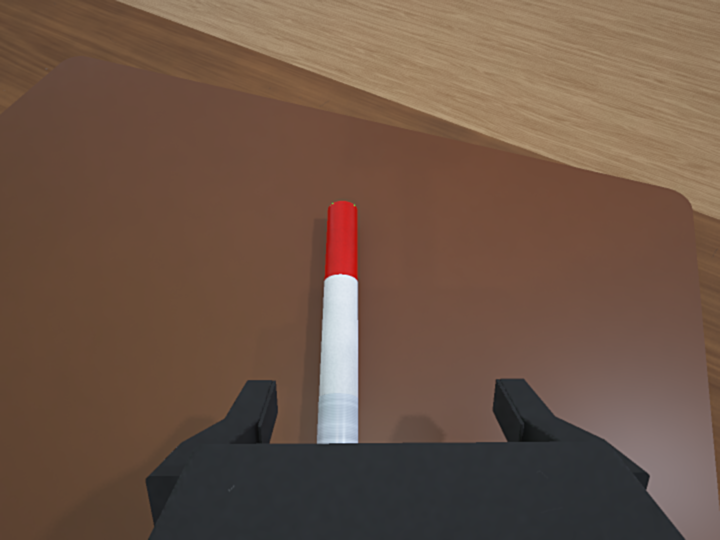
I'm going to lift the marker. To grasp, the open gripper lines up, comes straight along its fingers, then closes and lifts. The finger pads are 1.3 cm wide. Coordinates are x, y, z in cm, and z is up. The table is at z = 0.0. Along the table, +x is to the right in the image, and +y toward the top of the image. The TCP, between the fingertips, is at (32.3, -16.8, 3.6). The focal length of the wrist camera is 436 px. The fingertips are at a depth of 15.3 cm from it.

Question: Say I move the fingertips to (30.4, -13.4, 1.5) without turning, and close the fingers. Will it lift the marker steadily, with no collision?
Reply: Yes.
